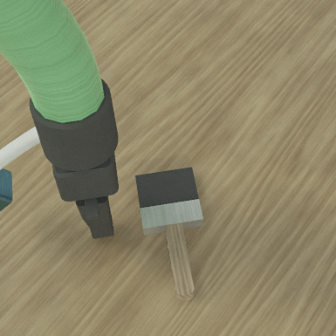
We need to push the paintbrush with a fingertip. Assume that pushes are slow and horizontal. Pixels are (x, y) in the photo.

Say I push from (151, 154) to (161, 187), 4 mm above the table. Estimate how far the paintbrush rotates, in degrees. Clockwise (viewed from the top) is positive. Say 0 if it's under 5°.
0
